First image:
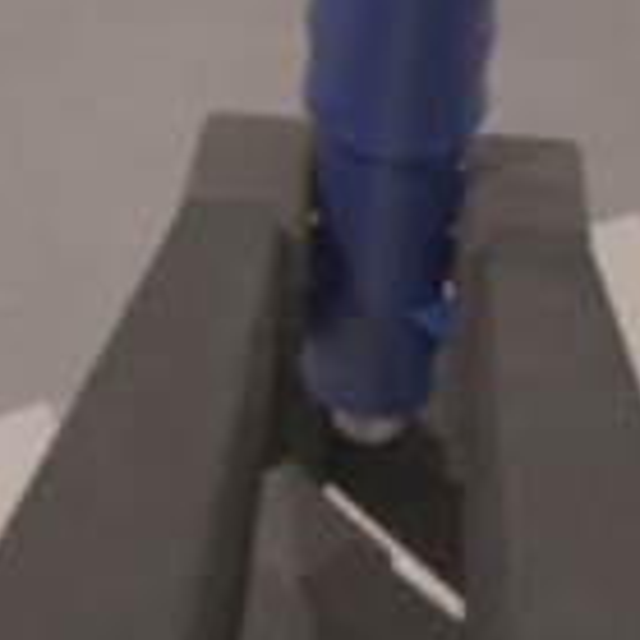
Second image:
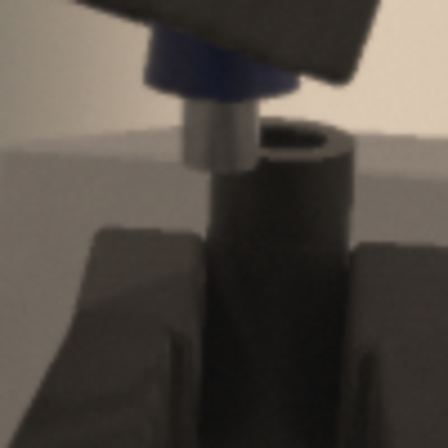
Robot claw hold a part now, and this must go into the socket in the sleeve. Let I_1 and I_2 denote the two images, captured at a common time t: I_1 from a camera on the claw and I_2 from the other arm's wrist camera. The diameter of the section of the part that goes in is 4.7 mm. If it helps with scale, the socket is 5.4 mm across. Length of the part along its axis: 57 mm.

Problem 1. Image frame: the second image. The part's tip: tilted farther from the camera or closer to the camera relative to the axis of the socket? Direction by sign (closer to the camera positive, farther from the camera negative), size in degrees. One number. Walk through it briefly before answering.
If it were straight, the part would be seen about 73° from end-on
It's seen about 74° from end-on
Its tail end leans 74 - 73 = 1° farther from the camera, so its tip points closer to the camera
=> 1

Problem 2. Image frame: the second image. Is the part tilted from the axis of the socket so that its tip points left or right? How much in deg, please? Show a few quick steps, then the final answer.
Tip at (219, 163)
10 mm back along its center line: (224, 3)
If it were straight, that would be at (227, 4)
The difference has a component of 2.8 px left
At about 16.66 px/mm, that's 2.8 / 16.66 = 0.2 mm
Its tail end leans asin(0.2 / 10) = 1° that way, so its tip points right
=> 1° right

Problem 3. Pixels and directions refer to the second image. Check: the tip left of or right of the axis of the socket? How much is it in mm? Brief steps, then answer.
Tip at (219, 163), socket at (284, 137)
Gap along the axis ≈ 2.0 mm
Pushed straight in, it lands at (217, 193)
Its miss has a component of 63.5 px left
Scale that way ≈ 15.69 px/mm
Offset = 63.5 / 15.69 = 4.0 mm
=> 4.0 mm left

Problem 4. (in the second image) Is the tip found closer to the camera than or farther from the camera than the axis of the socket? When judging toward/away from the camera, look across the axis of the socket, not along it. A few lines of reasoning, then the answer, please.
The second image: tip at (219, 163), socket at (284, 137)
The first image: tip at (369, 415), socket at (280, 304)
Let g be the gap along the axis, d the offset away from the second image's camera, and s the offset to the right in the second image
s ≈ -4.0 mm
In the second image it looks -1.8 mm out along the axis: 0.96 g + 0.28 d = -1.8
In the first image it looks 6.8 mm across the axis (right is positive): -0.74 d + 0.67 s = 6.8
Solving: g = 1.9 mm, d = -12.8 mm
=> closer

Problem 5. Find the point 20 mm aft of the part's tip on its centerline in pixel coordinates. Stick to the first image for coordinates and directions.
(385, 211)

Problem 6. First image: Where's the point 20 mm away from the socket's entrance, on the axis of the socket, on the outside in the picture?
(296, 103)

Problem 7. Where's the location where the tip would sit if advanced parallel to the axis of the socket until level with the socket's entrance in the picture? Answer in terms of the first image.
(366, 434)
